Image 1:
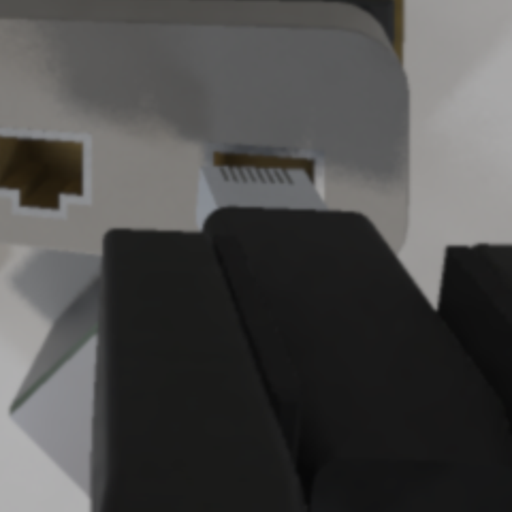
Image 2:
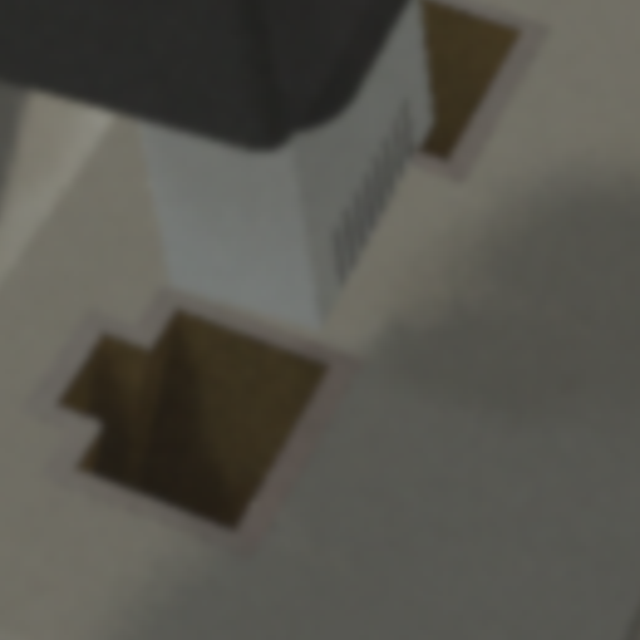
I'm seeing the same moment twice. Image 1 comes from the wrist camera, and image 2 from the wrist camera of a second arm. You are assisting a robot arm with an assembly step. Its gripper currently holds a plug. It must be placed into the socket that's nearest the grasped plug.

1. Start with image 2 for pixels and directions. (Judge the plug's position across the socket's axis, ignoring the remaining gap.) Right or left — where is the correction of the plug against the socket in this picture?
Left
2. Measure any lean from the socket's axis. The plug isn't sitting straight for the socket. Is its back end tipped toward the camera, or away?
Toward
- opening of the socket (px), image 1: (262, 183)
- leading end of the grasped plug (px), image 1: (248, 193)
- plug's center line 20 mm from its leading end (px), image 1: (297, 292)
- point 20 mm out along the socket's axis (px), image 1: (250, 233)
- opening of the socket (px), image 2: (204, 417)
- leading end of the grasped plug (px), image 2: (303, 207)
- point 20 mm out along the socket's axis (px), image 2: (287, 44)
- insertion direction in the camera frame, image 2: [-0.10, 0.81, 0.58]
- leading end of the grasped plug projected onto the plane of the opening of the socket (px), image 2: (253, 422)
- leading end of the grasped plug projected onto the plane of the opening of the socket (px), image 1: (255, 167)
